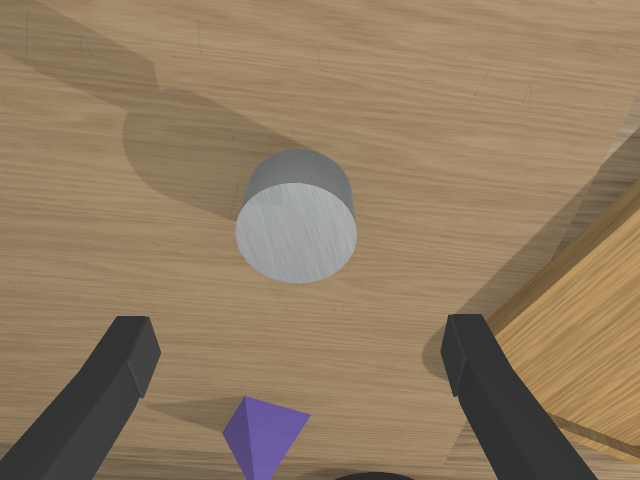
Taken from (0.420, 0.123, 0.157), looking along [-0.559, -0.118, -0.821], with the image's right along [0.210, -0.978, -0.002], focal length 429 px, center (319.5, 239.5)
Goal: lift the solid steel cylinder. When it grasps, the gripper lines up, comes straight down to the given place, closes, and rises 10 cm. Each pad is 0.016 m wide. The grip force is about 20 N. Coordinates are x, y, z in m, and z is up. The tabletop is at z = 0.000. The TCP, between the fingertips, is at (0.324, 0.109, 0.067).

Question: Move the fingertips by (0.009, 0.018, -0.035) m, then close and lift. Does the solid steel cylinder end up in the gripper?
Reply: No
